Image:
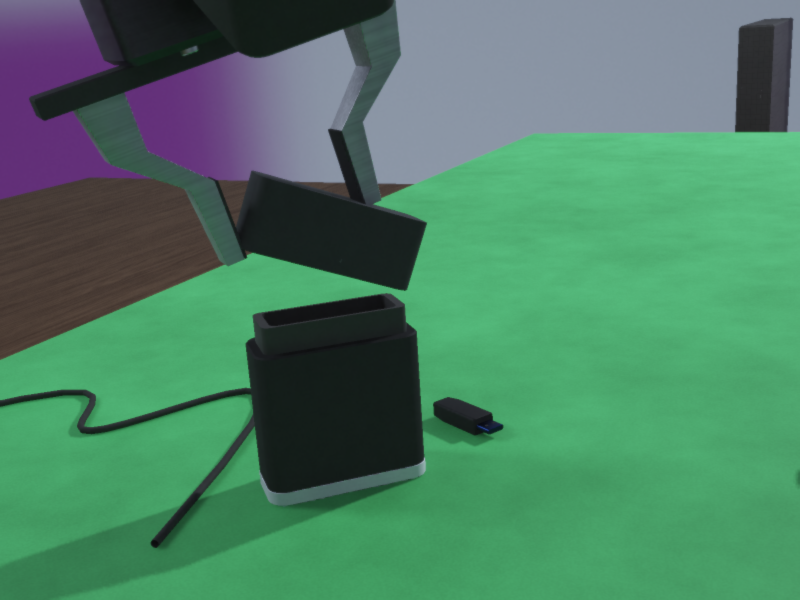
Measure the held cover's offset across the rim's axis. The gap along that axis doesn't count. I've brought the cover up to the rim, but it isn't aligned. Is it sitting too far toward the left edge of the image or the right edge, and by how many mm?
The left edge, 1.6 mm
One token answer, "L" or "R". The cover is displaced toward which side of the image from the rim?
L
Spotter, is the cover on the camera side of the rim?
Yes
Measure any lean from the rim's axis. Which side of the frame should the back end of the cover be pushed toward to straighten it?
Left
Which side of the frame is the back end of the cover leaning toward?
Right
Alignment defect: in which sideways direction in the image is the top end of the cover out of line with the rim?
Right
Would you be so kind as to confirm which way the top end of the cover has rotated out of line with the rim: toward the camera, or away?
Away
